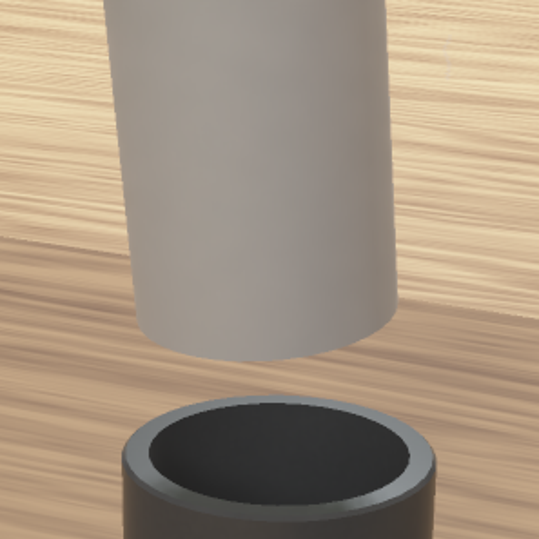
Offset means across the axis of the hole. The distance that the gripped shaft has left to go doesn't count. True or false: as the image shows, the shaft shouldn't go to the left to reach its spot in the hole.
True
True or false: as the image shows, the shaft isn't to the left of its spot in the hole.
False
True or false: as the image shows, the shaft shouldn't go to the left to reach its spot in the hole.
True
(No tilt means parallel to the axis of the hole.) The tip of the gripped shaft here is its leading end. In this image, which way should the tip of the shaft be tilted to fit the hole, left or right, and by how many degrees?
Left, 5 degrees
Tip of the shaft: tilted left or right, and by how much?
Right by 5°
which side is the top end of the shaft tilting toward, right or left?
left
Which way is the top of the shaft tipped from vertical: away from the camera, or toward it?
toward
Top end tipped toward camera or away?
toward
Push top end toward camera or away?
away
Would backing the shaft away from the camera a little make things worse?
Yes
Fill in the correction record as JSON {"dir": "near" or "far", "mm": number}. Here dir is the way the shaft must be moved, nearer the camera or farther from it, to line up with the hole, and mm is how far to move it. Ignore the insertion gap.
{"dir": "near", "mm": 2}
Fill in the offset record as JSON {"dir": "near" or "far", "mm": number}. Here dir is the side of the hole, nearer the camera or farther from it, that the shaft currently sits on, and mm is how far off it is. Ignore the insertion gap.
{"dir": "far", "mm": 2}
